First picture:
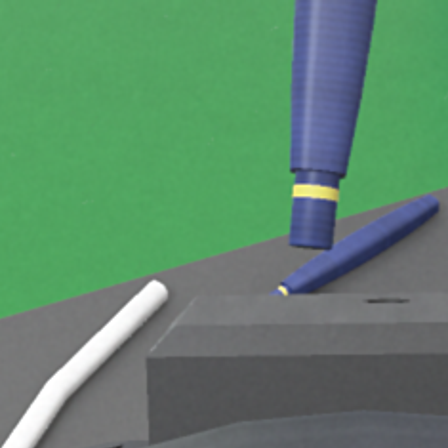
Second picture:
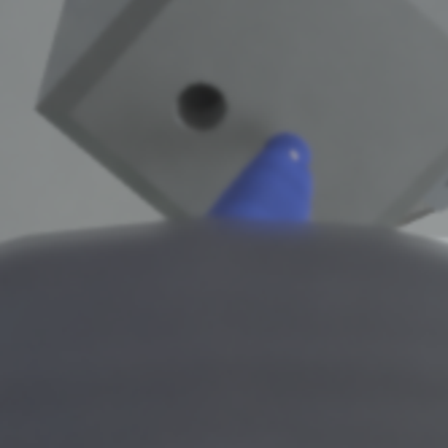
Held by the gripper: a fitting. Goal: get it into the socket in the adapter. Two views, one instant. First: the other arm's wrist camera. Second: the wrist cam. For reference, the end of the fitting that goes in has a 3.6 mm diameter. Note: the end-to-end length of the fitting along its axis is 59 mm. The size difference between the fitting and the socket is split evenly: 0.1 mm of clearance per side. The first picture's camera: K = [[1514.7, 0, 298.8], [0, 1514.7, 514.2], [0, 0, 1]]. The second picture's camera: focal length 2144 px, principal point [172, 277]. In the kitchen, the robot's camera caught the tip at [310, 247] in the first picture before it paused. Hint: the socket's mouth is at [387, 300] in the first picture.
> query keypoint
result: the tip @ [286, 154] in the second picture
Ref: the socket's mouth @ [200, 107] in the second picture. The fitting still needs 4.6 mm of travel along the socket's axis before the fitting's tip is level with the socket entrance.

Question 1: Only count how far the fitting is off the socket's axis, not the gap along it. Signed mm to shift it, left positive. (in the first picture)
-6.2 mm
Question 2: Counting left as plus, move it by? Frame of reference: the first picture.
-6.2 mm
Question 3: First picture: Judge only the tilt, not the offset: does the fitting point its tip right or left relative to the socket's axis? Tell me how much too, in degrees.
6.5° left
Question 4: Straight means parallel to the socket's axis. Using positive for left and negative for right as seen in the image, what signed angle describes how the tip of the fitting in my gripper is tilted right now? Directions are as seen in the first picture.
6.5°
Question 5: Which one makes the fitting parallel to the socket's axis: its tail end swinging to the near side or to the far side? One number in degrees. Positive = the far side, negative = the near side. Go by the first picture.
-7.7
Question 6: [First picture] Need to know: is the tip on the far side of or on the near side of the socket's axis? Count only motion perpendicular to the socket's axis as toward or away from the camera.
near side
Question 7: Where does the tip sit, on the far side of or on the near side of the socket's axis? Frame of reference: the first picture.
near side
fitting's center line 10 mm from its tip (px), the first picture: [323, 120]
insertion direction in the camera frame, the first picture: [0.01, 0.97, 0.23]
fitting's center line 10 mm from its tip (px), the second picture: [265, 202]
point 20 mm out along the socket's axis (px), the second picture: [197, 195]
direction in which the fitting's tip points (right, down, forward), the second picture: [0.20, -0.38, 0.90]
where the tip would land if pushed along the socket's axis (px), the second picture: [285, 135]
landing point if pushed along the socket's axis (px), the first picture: [311, 304]
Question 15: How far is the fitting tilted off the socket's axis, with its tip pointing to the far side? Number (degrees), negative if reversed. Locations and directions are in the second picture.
-0.8
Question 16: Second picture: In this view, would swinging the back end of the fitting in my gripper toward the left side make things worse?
Yes
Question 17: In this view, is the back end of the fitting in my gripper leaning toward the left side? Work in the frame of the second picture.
Yes
